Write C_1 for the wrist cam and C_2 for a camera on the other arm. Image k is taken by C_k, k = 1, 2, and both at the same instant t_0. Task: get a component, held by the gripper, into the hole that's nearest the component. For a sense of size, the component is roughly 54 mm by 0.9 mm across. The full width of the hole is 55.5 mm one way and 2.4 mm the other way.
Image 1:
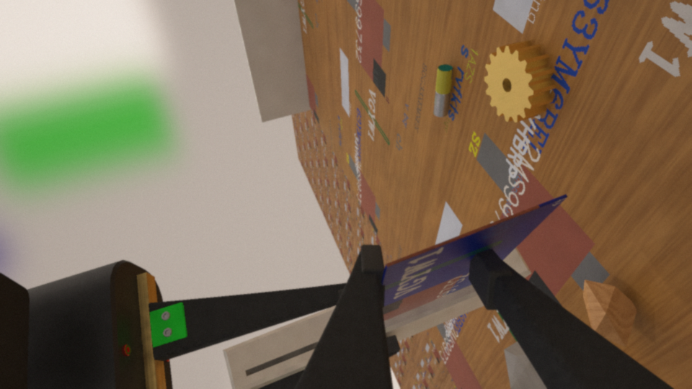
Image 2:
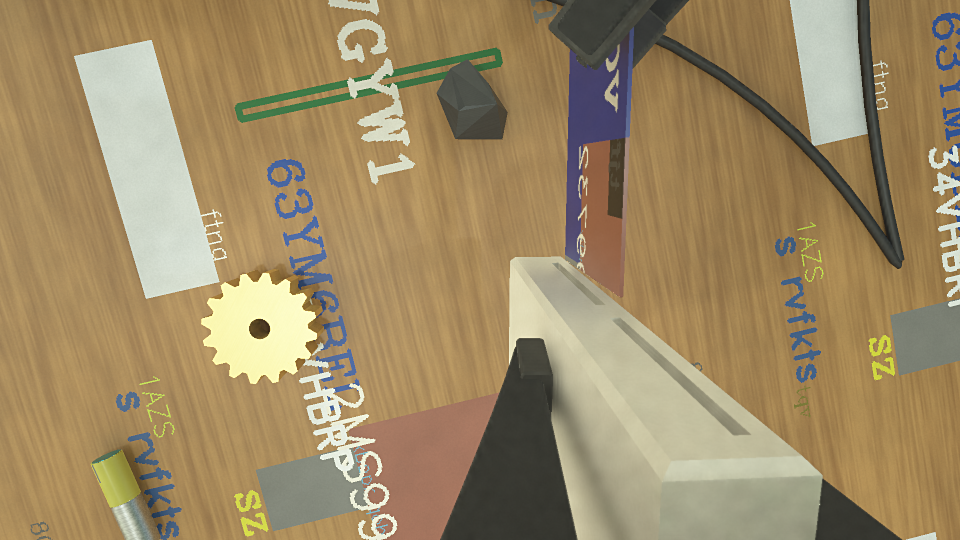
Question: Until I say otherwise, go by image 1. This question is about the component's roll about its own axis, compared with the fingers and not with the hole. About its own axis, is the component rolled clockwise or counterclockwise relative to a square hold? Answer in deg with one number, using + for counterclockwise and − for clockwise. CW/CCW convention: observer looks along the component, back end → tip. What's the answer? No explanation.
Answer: 22
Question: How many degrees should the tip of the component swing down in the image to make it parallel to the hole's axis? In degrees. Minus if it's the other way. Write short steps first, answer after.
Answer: Tip at (427, 302)
50 mm back along its center line: (451, 268)
If it were straight, that would be at (448, 270)
The difference has a component of 1.2 px up in the image
At about 2.9 px/mm, that's 1.2 / 2.9 = 0.4 mm
Its back end leans asin(0.4 / 50) = 0° that way
Final answer: 0
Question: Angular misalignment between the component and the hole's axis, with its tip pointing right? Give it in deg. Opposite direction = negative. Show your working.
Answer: Tip at (427, 302)
50 mm back along its center line: (451, 268)
If it were straight, that would be at (448, 270)
The difference has a component of 3.4 px right
At about 2.98 px/mm, that's 3.4 / 2.98 = 1.1 mm
Its back end leans asin(1.1 / 50) = 1° that way, so its tip points left
Final answer: -1
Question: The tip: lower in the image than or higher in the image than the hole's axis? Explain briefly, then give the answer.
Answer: Tip at (427, 302), hole at (446, 292)
Gap along the axis ≈ 3.6 mm
Pushed straight in, it lands at (426, 303)
Its miss has a component of 11.6 px down in the image
Scale that way ≈ 2.23 px/mm
Offset = 11.6 / 2.23 = 5.2 mm
Final answer: Lower
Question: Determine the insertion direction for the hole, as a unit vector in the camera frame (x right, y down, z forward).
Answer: [0.03, 0.44, 0.90]
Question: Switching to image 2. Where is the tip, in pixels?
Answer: (589, 275)
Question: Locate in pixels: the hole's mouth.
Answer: (574, 280)
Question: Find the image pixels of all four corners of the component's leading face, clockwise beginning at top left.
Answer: (565, 260), (568, 260), (621, 296), (617, 296)
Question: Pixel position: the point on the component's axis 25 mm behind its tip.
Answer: (592, 179)
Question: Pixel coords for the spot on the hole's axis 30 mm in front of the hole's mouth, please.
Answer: (577, 172)
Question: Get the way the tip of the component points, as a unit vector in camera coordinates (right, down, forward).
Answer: [0.00, 0.99, 0.17]
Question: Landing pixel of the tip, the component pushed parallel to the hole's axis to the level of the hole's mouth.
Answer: (588, 289)
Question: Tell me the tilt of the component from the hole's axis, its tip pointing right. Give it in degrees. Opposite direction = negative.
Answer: 0
